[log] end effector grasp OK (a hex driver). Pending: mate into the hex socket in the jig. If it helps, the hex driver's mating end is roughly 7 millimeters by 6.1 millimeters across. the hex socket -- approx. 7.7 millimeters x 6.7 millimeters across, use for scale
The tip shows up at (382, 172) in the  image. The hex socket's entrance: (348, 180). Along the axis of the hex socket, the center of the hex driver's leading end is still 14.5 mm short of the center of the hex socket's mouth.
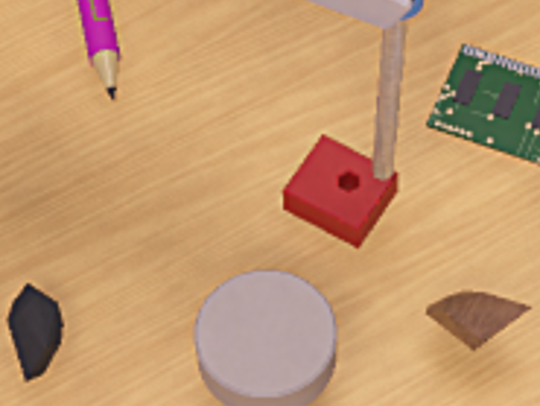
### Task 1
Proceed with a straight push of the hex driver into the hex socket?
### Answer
No. Tilt the hex driver's tail end 6° towards the camera, pivoting on its tip. Twist it 13° clockwise, as seen from its tail end. Shift the hex driver 10.7 mm left and 5.6 mm away from the camera. Then guide it straight in.
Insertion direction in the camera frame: [0.03, 0.40, 0.92]
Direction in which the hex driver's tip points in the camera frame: [-0.01, 0.49, 0.87]
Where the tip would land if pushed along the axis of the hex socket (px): (381, 196)
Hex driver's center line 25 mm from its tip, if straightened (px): (384, 128)
